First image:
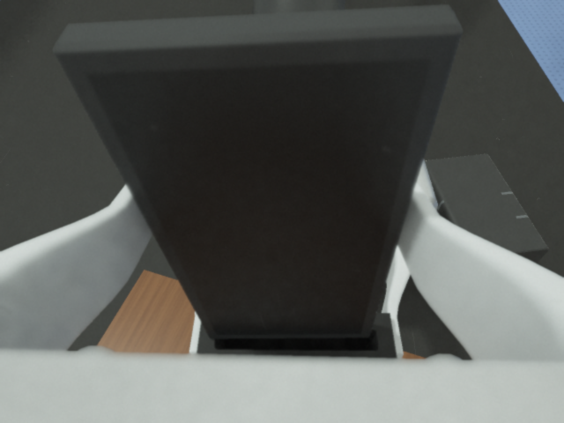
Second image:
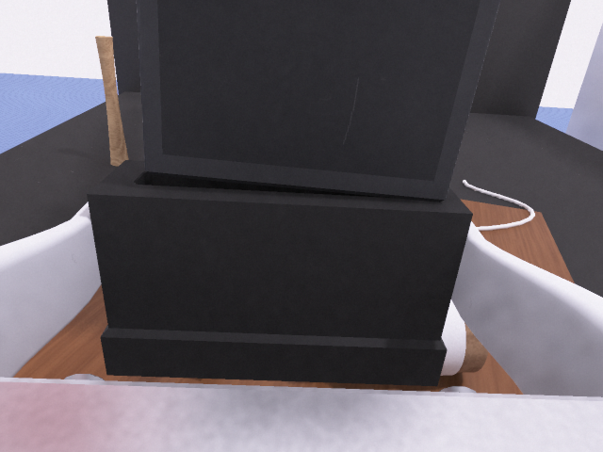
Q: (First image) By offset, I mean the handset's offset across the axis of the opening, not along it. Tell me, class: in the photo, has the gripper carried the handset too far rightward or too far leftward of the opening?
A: It has carried it too far leftward.
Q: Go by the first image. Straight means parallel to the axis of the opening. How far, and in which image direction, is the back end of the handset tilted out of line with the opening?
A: 2.6° to the left
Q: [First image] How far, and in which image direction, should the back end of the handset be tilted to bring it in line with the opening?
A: 2.6° to the right
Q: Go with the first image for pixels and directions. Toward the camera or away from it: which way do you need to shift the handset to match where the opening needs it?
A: Toward
